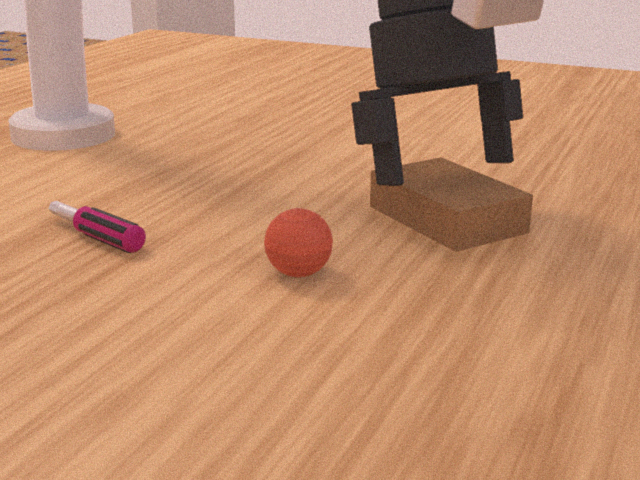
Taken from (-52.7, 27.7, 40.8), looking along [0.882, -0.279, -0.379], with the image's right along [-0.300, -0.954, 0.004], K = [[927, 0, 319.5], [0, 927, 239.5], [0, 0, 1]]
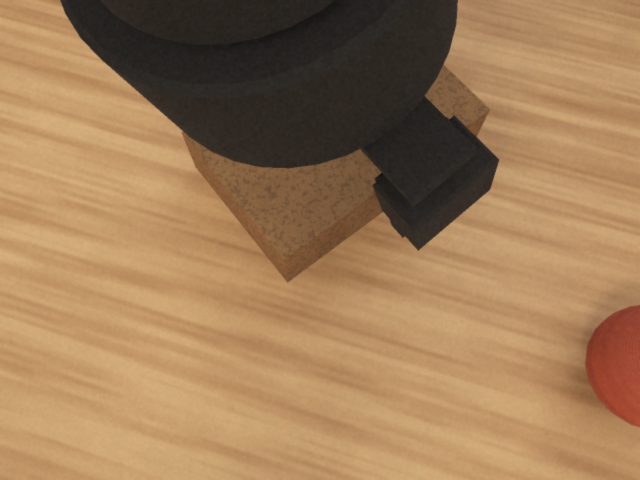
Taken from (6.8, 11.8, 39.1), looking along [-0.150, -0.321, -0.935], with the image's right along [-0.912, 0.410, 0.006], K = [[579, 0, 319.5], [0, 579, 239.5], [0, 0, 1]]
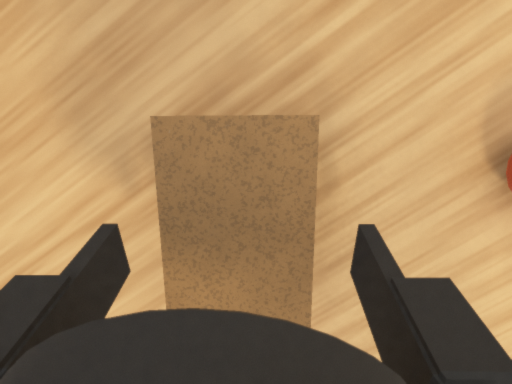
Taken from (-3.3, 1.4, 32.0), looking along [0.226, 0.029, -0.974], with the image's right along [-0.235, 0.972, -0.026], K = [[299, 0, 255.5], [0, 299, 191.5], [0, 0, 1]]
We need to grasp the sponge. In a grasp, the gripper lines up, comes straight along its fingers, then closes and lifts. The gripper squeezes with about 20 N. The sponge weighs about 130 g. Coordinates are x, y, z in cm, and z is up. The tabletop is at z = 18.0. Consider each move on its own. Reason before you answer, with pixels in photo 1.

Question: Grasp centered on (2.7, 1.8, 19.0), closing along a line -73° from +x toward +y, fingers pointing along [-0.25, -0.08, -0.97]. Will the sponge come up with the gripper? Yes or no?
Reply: Open fingertips: (385, 213) and (481, 189)
Their height above the table: 1.0 cm
Way in: clear.
The fingers overlap it by 2.1 cm from their tips.
Width at the pads: 6.3 cm
Once gripped, the pads press on it head-on.
Weight: about 130 g
Center of mass: (447, 200)
The pads can hold that.
Answer: Yes

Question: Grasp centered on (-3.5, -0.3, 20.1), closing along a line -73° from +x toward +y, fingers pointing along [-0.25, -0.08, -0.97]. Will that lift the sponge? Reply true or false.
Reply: Open fingertips: (454, 226) and (553, 199)
Their height above the table: 2.1 cm
Way in: clear.
The fingers overlap it by 1.0 cm from their tips.
Width at the pads: 6.2 cm
Once gripped, the pads press on it head-on.
Weight: about 130 g
Center of mass: (447, 200)
The pads can hold that.
Answer: true
